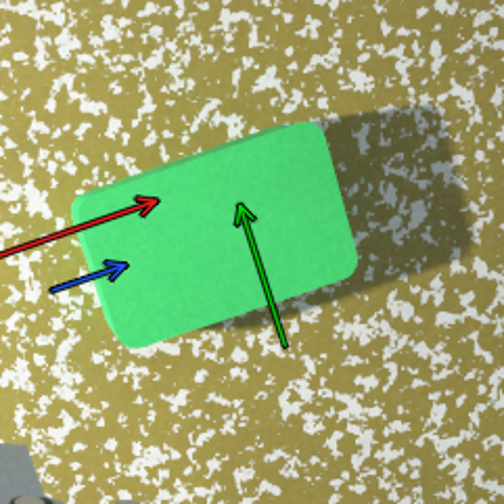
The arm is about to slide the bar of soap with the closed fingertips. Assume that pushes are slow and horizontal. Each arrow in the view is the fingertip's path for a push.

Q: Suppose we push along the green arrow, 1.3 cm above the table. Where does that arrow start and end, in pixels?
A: From [285, 346] to [240, 205]

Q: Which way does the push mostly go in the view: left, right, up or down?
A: up

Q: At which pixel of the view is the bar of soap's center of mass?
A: [208, 234]

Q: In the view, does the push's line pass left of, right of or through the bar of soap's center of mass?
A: Right of it

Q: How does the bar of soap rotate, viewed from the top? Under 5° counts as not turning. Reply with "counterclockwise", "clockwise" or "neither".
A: counterclockwise
